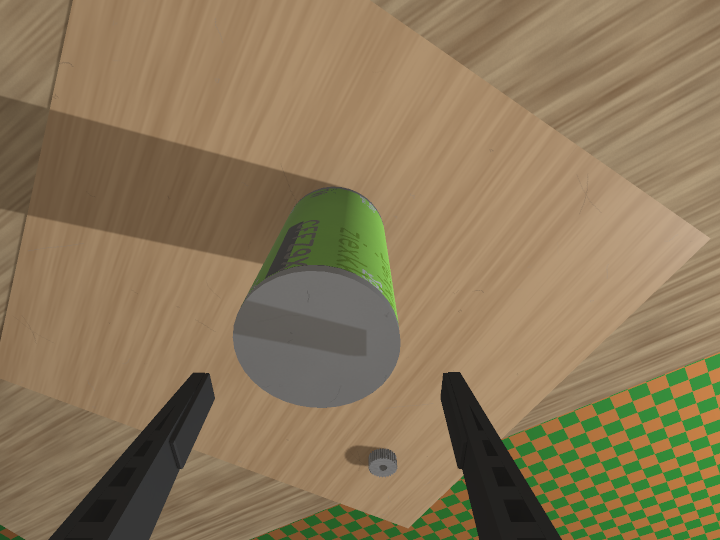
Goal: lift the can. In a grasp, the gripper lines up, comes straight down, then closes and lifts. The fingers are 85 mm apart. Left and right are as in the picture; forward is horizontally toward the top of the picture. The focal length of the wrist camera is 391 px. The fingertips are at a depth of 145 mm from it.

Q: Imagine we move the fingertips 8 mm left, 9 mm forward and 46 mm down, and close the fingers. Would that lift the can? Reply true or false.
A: true

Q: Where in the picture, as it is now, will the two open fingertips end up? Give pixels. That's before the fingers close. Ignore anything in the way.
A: (226, 300) and (409, 300)

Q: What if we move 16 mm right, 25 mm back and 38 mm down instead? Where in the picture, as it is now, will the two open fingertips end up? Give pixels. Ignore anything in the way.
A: (281, 370) and (455, 369)

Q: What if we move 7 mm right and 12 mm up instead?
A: (222, 409) and (468, 409)

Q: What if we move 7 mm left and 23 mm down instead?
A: (214, 346) and (414, 346)

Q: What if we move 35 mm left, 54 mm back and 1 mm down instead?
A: (153, 480) and (348, 480)

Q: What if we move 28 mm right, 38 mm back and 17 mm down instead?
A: (299, 423) and (488, 423)

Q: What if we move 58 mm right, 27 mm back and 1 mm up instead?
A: (367, 437) and (580, 437)

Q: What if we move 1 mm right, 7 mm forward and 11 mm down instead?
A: (221, 352) and (439, 351)

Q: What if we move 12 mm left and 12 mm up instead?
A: (166, 410) and (413, 410)
